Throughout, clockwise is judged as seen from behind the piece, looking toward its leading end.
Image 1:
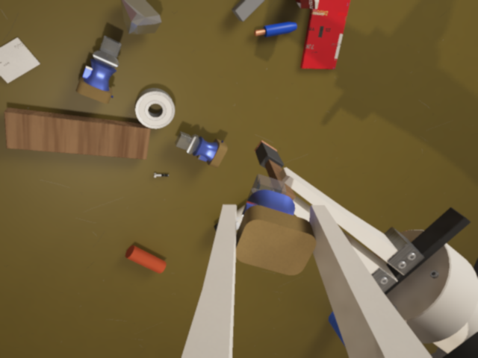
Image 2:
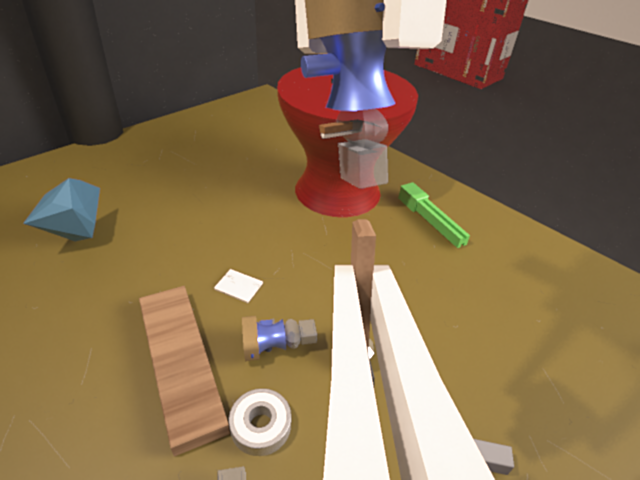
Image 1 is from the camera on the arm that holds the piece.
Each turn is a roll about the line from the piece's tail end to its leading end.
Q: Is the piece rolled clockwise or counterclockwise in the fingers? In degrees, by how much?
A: 18 degrees clockwise
